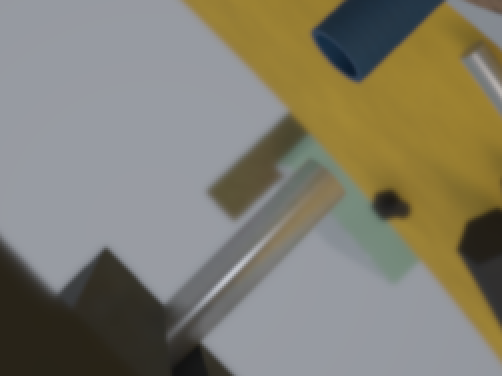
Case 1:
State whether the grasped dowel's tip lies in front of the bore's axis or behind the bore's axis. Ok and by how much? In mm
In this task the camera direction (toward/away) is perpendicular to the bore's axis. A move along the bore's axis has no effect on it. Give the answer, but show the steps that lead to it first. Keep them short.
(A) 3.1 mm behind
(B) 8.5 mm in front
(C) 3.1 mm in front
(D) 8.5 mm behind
Leading end at (326, 176), bore at (336, 56)
Gap along the axis ≈ 16.9 mm
Pushed straight in, it lands at (394, 110)
Its miss has a component of 5.0 px toward the viewer
Scale that way ≈ 1.6 px/mm
Offset = 5.0 / 1.6 = 3.1 mm
Final answer: C

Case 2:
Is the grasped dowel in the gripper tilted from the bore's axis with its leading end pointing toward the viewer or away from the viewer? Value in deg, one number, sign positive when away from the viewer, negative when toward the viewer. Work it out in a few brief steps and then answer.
Leading end at (326, 176)
30 mm back along its center line: (202, 303)
If it were straight, that would be at (198, 297)
The difference has a component of 2.2 px toward the viewer
At about 0.92 px/mm, that's 2.2 / 0.92 = 2.4 mm
Its rear end leans asin(2.4 / 30) = 5° that way, so its leading end points away from the viewer
Final answer: 5

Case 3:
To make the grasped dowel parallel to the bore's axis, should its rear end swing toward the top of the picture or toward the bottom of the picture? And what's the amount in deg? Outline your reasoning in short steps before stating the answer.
Leading end at (326, 176)
30 mm back along its center line: (202, 303)
If it were straight, that would be at (198, 297)
The difference has a component of 5.9 px toward the bottom of the picture
At about 5.9 px/mm, that's 5.9 / 5.9 = 1.0 mm
Its rear end leans asin(1.0 / 30) = 2° that way, so its leading end points toward the top of the picture
Final answer: Up, 2°

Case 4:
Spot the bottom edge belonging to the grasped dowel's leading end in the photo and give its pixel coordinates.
(345, 195)

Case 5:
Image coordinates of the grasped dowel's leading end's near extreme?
(332, 173)

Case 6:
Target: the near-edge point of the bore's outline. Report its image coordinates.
(340, 49)

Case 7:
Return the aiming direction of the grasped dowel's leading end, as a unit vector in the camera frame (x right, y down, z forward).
[0.70, -0.71, -0.04]

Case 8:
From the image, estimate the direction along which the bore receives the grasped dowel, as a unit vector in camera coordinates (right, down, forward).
[0.72, -0.68, -0.12]

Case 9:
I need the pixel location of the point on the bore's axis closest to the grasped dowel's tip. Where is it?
(269, 119)
